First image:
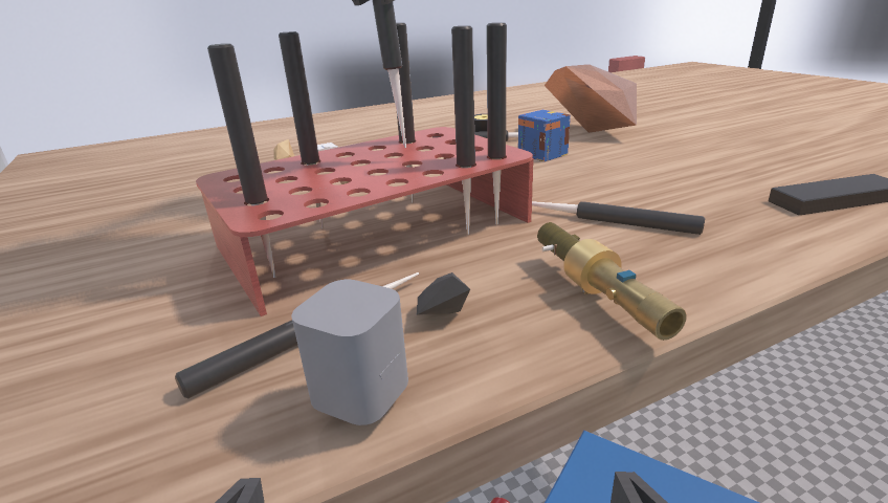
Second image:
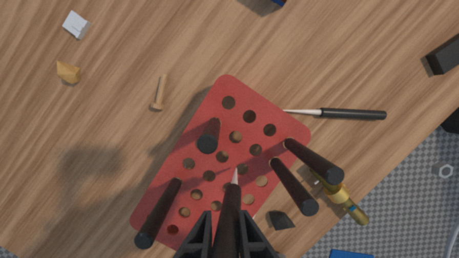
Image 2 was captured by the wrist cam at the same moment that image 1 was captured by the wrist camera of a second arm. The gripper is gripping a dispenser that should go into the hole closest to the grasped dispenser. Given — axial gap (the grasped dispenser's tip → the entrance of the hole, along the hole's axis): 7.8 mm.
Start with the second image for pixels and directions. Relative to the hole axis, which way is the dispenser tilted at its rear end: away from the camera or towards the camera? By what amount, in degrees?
4 degrees towards

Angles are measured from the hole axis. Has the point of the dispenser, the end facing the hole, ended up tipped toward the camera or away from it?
Away from it

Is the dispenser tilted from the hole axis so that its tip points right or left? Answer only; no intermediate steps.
right

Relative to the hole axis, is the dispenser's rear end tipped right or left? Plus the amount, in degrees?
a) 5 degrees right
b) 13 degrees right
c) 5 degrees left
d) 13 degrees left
c

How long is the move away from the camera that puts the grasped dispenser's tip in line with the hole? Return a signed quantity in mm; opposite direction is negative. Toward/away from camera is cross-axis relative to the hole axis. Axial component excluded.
+5.5

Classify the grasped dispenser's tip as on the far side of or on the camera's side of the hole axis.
camera's side
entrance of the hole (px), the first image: (412, 163)
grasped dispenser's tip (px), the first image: (405, 147)
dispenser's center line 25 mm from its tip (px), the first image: (398, 102)
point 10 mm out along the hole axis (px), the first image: (410, 146)
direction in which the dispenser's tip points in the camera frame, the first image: [0.12, 0.92, 0.38]
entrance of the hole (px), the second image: (242, 169)
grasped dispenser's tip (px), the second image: (236, 168)
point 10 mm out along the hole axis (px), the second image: (243, 173)
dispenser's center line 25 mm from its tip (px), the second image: (234, 179)
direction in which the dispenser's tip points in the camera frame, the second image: [0.08, -0.13, 0.99]
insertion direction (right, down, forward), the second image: [-0.03, -0.17, 0.98]
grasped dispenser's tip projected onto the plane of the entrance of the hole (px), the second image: (235, 165)
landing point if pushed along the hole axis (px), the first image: (406, 160)

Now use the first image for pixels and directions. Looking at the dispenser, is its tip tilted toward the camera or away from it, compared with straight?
toward

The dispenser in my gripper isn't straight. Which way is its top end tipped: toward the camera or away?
Away from the camera.
